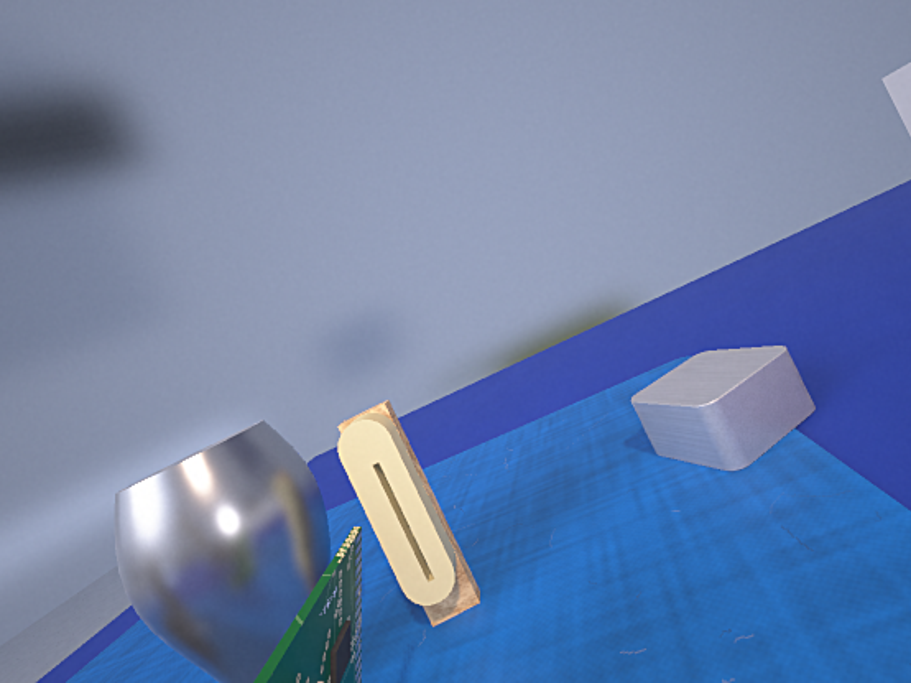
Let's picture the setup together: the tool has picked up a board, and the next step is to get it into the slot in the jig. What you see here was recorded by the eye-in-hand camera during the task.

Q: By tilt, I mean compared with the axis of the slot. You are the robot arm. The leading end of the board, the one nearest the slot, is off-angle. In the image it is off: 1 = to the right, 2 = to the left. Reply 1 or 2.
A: 1
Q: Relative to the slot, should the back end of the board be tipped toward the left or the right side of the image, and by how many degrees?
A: Toward the right side, 2 degrees
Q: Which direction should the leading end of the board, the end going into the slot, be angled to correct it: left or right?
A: left
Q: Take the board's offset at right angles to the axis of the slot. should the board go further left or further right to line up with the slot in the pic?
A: further right
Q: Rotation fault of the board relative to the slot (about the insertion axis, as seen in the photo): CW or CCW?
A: CW
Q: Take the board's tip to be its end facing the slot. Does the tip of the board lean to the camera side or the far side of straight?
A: It leans to the camera side, by 2°.
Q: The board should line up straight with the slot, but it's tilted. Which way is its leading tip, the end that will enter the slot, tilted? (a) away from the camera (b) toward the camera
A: b
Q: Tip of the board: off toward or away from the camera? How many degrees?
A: Toward, 2°
